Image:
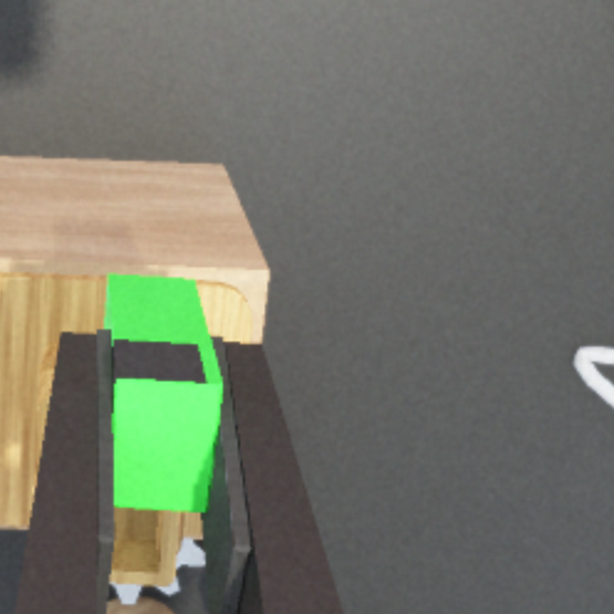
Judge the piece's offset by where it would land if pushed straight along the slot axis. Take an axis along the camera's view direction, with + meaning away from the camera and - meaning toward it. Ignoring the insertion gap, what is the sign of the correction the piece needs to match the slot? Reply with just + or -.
+

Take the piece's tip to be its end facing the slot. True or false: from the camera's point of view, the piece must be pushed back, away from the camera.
True

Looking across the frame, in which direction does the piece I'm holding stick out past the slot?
To the right.

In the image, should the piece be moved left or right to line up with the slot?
Left

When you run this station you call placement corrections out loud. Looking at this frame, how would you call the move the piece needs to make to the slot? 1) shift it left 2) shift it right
1
